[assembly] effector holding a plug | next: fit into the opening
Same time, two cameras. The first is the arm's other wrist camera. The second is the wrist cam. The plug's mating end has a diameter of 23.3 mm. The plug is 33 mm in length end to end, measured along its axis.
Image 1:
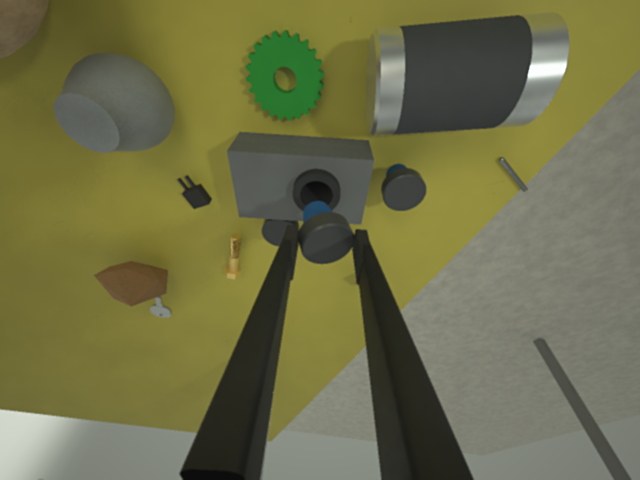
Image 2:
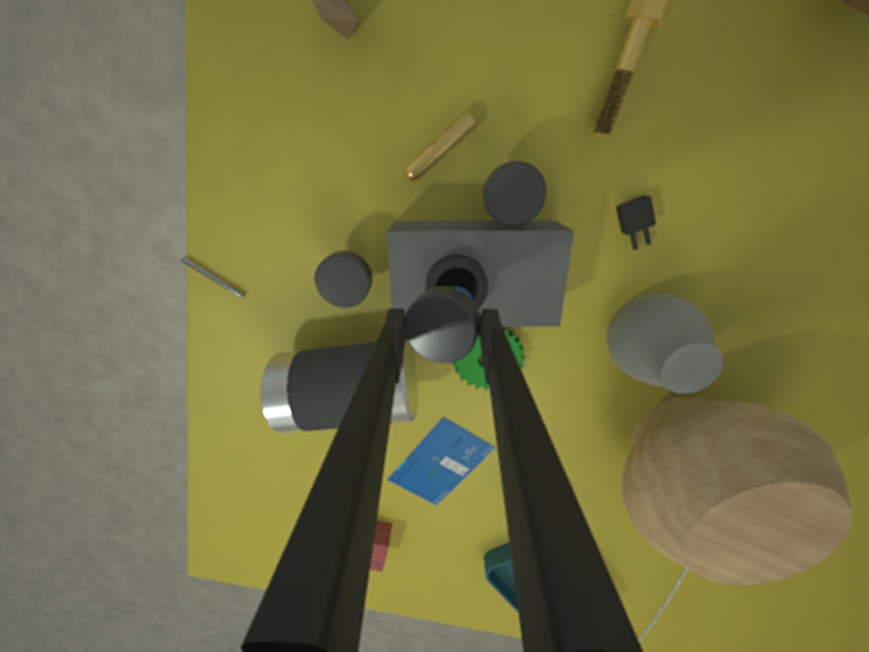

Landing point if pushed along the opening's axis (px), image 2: (455, 290)
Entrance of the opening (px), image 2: (456, 288)
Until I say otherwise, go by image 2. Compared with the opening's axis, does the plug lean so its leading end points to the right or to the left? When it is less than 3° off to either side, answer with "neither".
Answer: Right
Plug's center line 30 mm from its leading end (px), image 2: (440, 327)
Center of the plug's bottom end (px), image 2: (456, 304)
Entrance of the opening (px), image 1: (316, 195)
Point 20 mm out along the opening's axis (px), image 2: (458, 301)
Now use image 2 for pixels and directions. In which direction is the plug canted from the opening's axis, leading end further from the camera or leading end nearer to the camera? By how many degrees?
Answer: Further, 2°
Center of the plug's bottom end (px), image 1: (316, 212)
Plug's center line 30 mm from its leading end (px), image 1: (327, 242)
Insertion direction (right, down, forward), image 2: [0.02, -0.42, 0.91]
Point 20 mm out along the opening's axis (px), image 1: (315, 211)
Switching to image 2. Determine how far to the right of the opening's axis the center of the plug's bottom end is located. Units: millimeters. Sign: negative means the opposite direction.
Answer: -0.7
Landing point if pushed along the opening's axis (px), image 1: (317, 194)
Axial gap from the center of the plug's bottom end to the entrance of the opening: 21.9 mm
